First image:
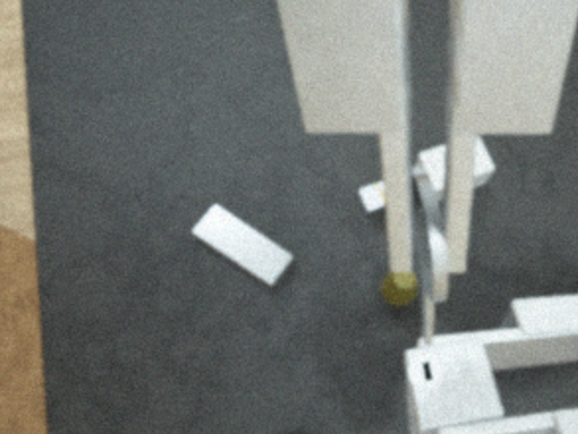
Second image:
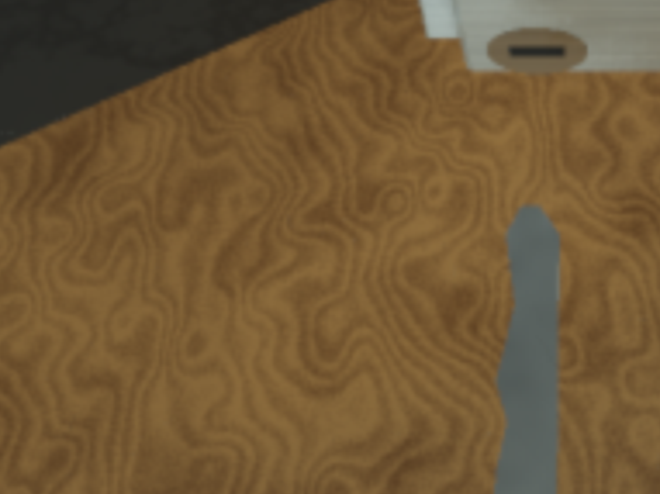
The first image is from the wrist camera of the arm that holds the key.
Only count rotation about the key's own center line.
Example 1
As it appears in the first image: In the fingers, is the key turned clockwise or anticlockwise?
anticlockwise
